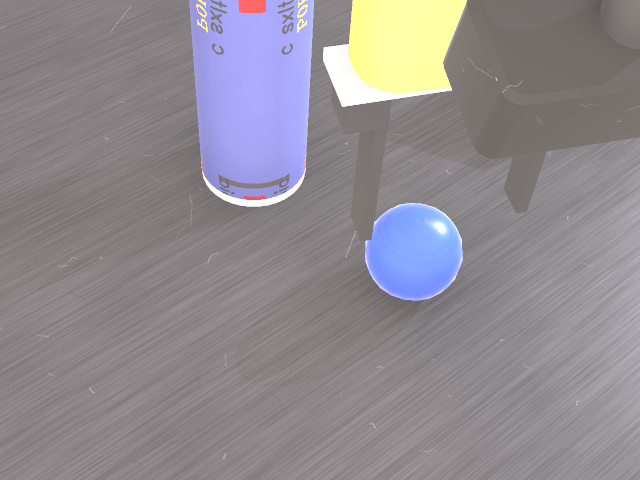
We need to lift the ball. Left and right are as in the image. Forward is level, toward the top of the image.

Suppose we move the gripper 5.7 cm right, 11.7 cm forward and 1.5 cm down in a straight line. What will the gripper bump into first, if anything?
Nothing
